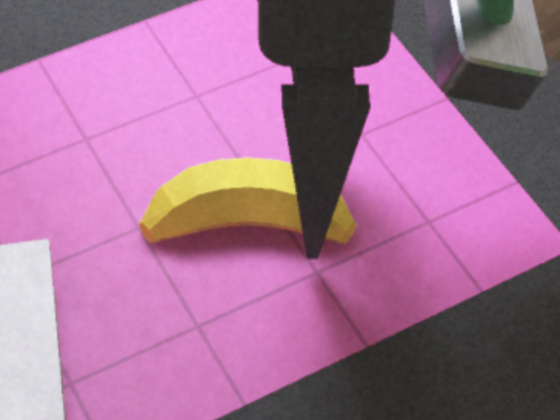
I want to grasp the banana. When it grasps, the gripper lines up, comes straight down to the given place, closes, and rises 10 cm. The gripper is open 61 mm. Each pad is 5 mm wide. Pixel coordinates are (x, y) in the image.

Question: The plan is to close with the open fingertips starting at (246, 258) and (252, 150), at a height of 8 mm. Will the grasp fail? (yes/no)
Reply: no
